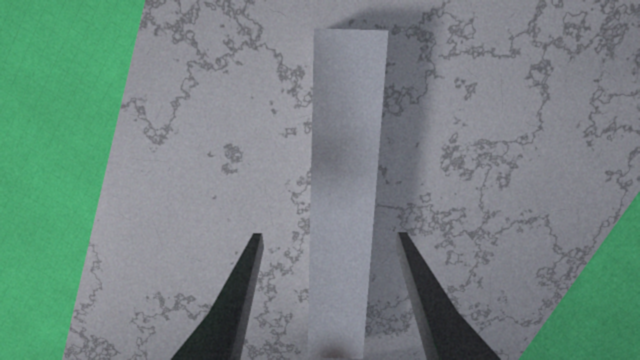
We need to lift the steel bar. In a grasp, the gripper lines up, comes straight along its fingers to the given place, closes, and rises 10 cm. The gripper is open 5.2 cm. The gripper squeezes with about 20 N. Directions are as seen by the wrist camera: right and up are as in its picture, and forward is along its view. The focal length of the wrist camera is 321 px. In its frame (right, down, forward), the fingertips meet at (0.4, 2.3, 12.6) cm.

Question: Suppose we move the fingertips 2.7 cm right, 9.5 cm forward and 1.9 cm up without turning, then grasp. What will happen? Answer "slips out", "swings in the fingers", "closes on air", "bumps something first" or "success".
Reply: bumps something first

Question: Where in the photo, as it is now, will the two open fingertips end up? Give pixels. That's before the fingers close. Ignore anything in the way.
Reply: (327, 186) and (403, 186)

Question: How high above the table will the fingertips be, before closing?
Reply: 0.4 cm

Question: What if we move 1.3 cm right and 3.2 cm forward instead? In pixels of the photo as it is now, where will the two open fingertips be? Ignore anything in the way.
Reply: (300, 227) and (406, 226)

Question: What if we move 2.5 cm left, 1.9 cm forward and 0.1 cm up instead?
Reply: (214, 229) and (330, 228)

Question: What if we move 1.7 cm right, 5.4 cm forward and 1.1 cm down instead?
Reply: (311, 241) and (404, 240)

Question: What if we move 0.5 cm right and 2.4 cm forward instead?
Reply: (282, 230) and (394, 229)

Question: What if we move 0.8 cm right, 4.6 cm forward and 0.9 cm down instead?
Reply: (292, 240) and (389, 239)

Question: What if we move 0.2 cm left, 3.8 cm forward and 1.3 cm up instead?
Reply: (271, 200) and (374, 199)

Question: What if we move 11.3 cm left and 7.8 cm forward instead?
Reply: (107, 216) and (188, 216)

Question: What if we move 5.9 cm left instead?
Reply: (113, 239) and (245, 238)
